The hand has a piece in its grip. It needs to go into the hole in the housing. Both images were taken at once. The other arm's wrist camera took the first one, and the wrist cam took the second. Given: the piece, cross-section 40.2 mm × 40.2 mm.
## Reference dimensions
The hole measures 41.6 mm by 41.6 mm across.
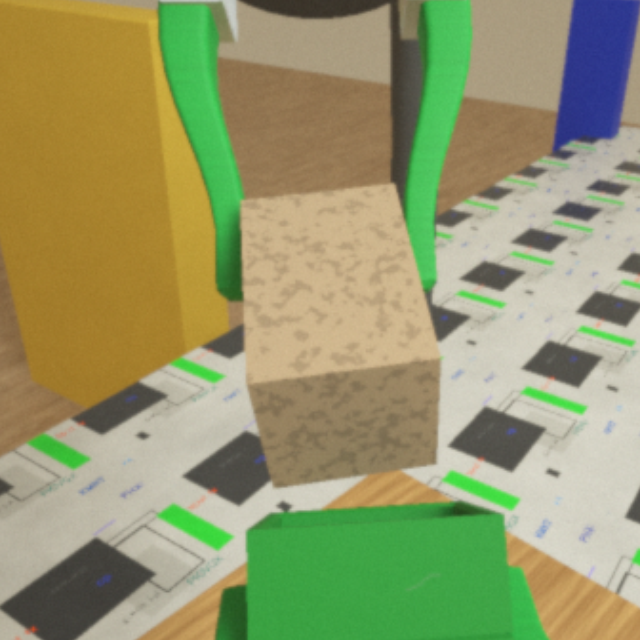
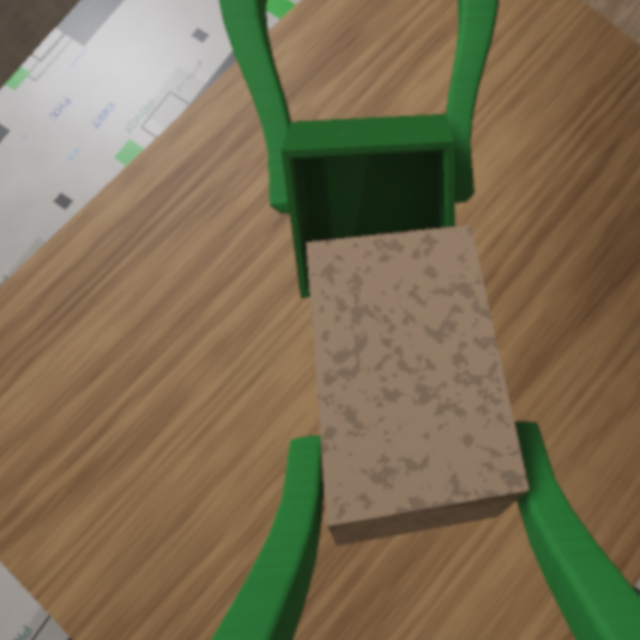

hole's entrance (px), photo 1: (371, 513)
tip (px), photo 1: (351, 428)
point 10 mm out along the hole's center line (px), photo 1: (369, 465)
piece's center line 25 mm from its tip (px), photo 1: (339, 346)
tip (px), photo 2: (388, 270)
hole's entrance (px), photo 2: (374, 223)
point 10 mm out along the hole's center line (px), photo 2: (374, 239)
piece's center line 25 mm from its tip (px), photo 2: (401, 360)
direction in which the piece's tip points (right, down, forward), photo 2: [-0.17, -0.84, 0.51]
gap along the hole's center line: 18.4 mm
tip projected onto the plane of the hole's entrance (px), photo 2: (387, 238)
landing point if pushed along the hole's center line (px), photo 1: (354, 512)
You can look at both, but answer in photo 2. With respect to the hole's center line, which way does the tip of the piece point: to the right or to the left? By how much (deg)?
left, 5.2°
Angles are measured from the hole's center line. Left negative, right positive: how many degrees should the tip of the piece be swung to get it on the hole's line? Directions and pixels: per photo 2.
5.2°
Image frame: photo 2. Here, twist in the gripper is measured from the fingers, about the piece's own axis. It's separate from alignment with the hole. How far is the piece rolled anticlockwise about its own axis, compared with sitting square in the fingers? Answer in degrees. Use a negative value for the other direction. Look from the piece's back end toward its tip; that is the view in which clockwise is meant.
-1.5
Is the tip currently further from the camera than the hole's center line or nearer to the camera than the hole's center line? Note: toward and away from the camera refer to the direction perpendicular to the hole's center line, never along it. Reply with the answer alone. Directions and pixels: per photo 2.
further
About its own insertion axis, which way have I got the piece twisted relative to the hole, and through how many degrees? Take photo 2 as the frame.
Clockwise, through 1.6 degrees.
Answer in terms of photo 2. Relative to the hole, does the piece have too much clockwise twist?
Yes.
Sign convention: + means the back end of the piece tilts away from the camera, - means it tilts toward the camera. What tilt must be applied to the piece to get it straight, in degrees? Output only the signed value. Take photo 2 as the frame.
-33.5
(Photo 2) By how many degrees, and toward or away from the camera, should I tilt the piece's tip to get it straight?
33.5 degrees, away from the camera.
